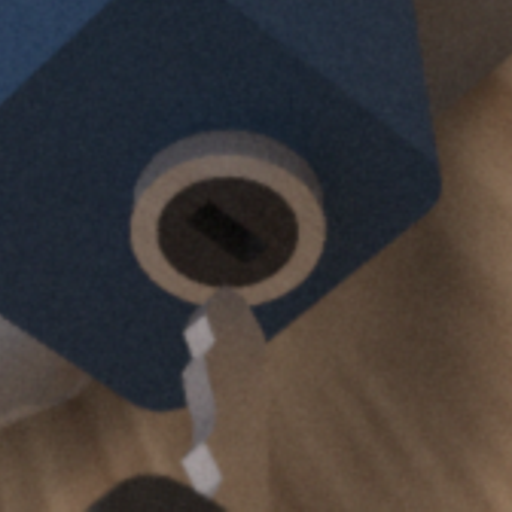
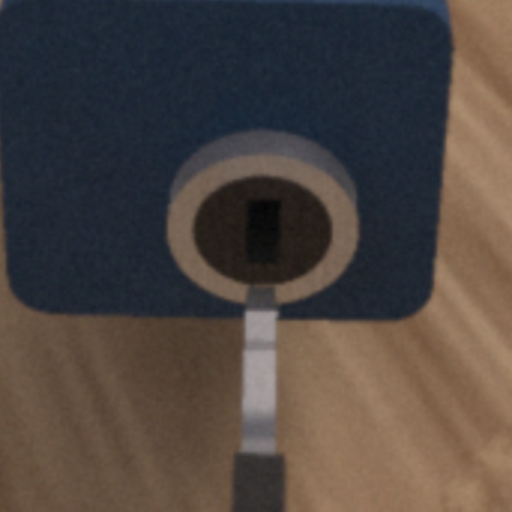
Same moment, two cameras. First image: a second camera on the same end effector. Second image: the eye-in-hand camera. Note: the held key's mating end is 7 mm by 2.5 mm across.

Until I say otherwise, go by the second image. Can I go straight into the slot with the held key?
Yes. It's lined up and straight, so guide it straight in.
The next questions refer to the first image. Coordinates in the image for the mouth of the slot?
[227, 233]
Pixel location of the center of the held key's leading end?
[224, 299]
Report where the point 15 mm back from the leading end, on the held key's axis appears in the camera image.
[223, 438]
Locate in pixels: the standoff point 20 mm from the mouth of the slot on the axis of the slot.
[223, 404]
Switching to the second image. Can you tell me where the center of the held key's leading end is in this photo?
[261, 295]
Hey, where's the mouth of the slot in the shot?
[262, 231]
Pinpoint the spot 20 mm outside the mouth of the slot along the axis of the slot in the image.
[258, 400]
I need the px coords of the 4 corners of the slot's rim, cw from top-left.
[246, 198], [281, 199], [278, 264], [244, 263]
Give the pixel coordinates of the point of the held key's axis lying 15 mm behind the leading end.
[258, 434]
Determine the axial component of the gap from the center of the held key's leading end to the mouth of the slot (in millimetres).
8
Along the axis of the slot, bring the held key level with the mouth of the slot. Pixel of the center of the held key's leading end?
[262, 230]
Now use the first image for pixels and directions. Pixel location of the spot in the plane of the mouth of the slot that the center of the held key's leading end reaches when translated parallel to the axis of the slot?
[226, 232]
